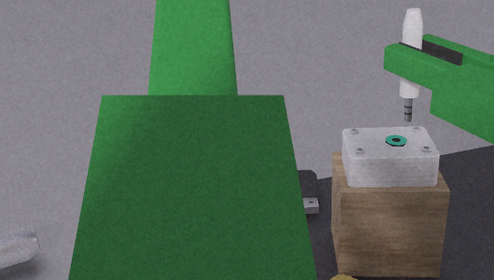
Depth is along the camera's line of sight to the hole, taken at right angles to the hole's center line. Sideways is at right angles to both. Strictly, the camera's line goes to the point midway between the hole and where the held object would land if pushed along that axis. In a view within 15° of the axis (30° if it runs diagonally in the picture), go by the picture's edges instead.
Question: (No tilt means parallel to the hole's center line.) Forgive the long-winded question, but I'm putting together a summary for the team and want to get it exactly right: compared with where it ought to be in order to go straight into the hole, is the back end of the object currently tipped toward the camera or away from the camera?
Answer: Away
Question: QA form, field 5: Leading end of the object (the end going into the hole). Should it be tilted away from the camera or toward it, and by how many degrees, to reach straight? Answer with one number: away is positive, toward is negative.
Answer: 2°
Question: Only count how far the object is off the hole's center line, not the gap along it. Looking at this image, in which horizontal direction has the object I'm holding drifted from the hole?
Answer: To the right.
